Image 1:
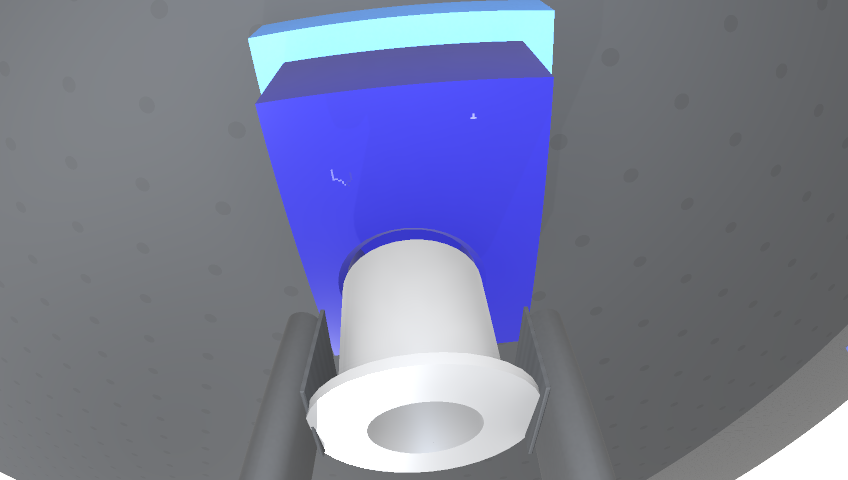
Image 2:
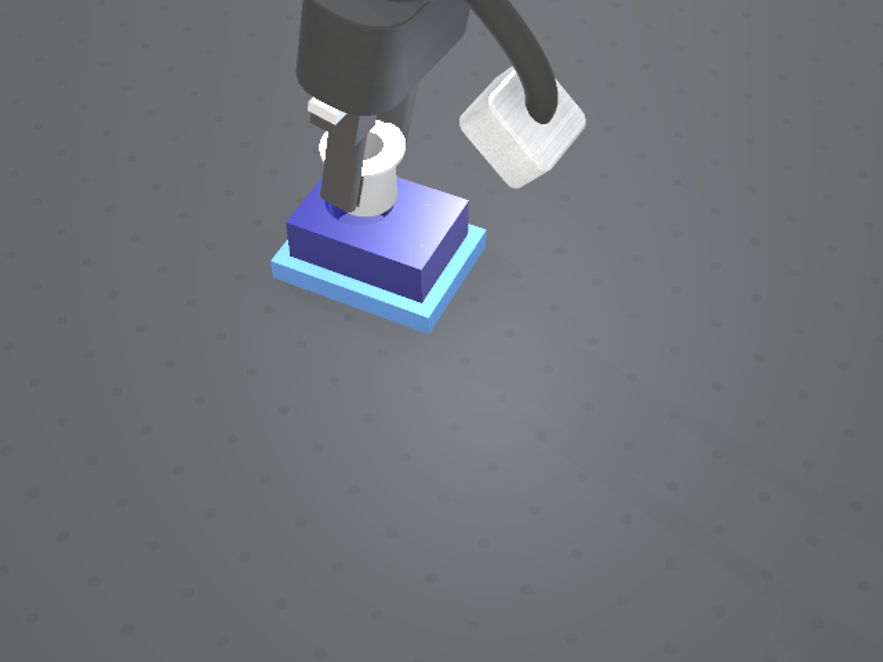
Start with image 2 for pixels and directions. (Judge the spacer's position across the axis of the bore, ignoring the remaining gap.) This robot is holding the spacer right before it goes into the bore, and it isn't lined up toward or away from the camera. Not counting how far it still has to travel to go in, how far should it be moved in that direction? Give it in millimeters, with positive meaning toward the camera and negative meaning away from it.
-2.4 mm
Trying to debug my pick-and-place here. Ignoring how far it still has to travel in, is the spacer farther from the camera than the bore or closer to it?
Closer
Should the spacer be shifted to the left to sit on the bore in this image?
Yes
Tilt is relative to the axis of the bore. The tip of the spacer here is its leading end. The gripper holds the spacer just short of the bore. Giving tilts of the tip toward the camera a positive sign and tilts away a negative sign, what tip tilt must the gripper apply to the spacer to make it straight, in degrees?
+1.9°
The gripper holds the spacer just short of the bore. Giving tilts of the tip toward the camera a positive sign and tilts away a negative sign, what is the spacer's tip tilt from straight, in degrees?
-1.9°
